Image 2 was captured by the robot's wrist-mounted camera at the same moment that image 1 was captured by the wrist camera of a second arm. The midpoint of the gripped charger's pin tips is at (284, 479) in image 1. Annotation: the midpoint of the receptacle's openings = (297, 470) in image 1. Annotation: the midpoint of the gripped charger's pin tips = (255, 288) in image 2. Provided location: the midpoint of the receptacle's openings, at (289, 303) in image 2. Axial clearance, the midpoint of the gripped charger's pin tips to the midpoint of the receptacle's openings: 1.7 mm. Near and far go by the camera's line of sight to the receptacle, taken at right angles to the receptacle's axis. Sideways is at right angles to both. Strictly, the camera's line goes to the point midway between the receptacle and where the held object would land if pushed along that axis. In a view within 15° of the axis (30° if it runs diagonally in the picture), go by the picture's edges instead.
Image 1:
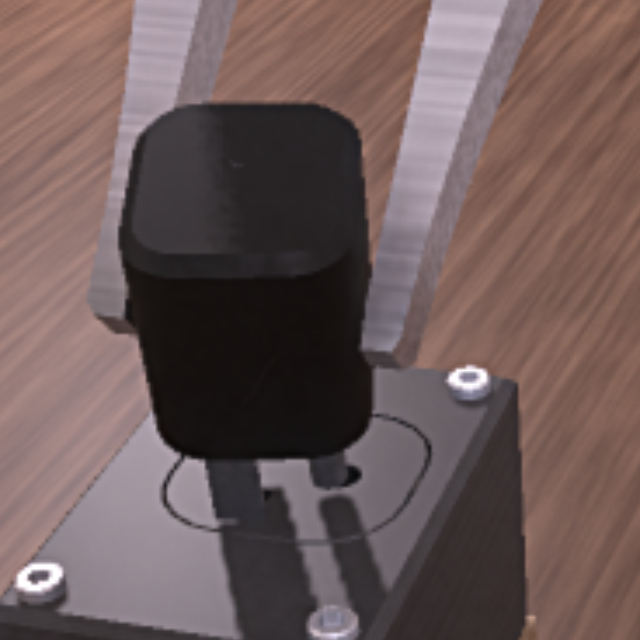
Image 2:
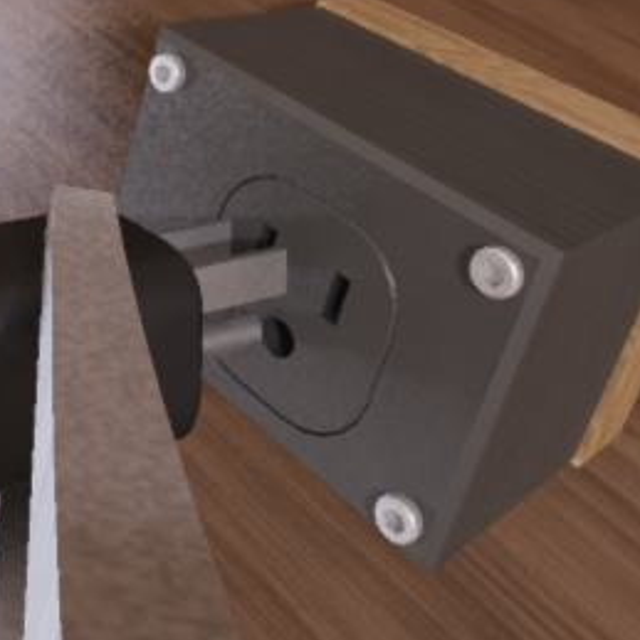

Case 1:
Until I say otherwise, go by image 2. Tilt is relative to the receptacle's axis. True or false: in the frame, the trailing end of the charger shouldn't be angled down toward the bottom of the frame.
False

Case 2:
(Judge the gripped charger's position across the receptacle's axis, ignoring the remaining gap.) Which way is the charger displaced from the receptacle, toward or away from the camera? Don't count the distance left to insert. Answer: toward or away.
away

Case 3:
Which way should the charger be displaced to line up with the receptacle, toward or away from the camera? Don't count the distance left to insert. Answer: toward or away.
toward

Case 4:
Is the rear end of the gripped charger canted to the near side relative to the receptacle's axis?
No

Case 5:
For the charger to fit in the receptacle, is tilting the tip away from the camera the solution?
Yes

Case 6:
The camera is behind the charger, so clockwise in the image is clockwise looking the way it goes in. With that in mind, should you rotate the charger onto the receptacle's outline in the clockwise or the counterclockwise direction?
Rotate it in the clockwise direction.

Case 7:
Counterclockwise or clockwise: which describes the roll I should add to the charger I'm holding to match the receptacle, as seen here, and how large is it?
Clockwise, 16°.
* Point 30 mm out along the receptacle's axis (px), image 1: (273, 269)
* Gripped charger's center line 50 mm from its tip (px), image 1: (241, 178)
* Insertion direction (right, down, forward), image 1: [0.04, 0.83, 0.56]
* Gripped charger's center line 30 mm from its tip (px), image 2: (69, 331)
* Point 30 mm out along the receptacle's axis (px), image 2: (140, 365)
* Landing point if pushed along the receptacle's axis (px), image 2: (262, 285)
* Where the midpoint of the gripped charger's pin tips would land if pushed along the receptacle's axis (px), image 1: (285, 490)

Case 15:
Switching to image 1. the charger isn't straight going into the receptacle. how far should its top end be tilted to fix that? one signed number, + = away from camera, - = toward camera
+14°

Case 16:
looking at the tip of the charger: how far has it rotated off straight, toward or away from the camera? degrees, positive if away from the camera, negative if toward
+14°
